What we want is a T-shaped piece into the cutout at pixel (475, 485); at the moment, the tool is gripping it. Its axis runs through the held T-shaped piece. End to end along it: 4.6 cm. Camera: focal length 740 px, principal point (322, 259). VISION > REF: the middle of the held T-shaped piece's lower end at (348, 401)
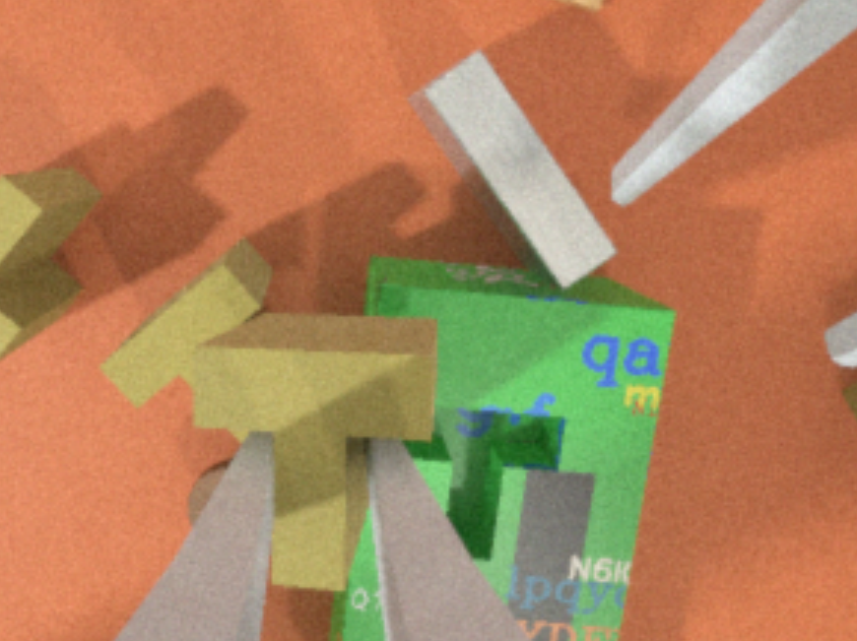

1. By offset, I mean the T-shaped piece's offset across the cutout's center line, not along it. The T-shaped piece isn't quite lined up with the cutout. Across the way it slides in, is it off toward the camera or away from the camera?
toward
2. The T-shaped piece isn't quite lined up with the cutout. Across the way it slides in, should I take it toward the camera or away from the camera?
away
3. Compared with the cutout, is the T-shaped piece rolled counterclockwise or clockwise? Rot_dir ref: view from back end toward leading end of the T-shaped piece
Counterclockwise
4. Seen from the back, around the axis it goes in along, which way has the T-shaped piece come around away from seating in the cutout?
Counterclockwise
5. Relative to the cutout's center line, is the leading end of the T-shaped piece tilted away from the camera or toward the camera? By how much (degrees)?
Away, 9°
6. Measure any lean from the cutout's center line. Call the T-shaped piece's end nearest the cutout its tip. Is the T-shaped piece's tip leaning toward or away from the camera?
It's leaning away from the camera.
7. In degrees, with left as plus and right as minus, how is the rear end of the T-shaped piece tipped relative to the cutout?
+7°
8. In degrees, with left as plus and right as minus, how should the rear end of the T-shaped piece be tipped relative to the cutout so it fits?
-7°
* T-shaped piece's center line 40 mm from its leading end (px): (316, 458)
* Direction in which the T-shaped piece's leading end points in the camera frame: [0.17, -0.05, 0.98]
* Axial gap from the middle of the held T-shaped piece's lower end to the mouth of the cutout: 14 mm
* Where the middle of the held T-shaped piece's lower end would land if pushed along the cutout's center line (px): (346, 381)
